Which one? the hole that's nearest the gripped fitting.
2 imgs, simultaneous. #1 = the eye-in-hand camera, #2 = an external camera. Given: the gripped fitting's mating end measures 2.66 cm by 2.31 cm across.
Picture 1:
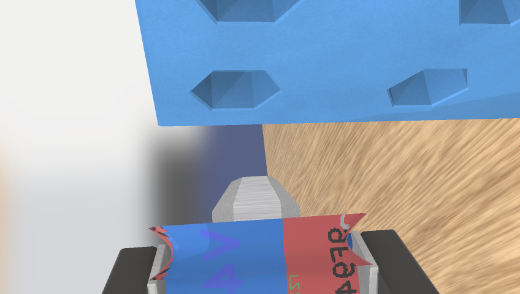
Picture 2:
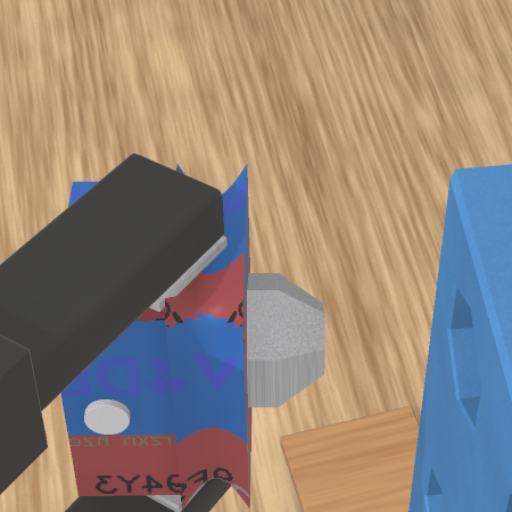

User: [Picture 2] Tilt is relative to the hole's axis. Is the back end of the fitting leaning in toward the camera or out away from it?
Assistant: away

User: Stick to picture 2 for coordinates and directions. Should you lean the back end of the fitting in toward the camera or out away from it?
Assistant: toward

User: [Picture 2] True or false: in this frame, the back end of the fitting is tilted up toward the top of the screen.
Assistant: True

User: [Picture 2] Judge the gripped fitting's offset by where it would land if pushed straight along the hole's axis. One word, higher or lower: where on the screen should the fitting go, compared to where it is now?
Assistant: lower

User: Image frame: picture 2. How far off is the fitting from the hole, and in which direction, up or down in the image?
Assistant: 6.2 mm up

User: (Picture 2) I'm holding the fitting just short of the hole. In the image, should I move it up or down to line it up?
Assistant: down

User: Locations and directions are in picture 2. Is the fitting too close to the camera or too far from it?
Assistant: Too far

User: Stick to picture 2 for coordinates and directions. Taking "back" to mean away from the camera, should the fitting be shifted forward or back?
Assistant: forward
